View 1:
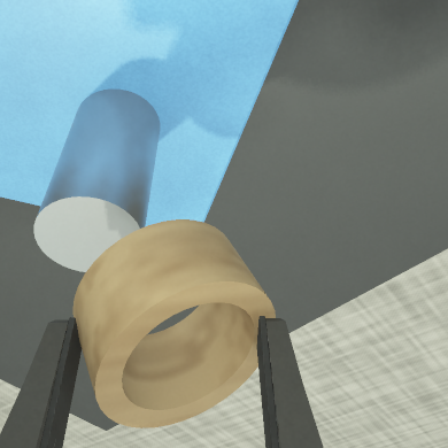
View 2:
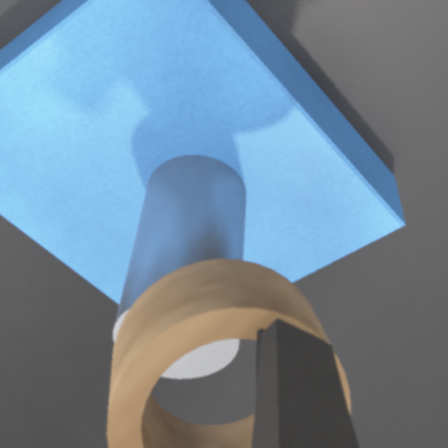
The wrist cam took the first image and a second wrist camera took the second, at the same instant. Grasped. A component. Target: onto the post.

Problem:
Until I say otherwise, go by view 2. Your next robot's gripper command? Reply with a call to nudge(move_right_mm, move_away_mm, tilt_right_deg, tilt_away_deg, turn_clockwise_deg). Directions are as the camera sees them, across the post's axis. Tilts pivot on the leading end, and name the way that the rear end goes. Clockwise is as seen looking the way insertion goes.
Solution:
nudge(-7.1, 13.5, -7, 25, 0)
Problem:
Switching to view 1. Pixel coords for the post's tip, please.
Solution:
x=88, y=236
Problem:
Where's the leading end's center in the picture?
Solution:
x=158, y=288
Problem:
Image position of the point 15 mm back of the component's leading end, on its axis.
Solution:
x=189, y=353
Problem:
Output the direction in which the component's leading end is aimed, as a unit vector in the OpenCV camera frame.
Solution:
[-0.40, -0.44, 0.80]
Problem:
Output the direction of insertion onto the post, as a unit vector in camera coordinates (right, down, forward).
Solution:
[0.02, -0.55, 0.83]
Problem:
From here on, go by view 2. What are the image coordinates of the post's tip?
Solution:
x=176, y=340
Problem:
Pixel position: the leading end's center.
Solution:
x=219, y=356
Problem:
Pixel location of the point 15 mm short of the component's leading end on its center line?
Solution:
x=231, y=417
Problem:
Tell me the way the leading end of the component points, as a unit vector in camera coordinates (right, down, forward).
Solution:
[-0.17, -0.20, 0.97]
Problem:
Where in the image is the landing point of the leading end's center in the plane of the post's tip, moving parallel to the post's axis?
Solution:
x=224, y=292
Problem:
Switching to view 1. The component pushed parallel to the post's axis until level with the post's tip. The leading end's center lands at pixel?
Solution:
x=163, y=237
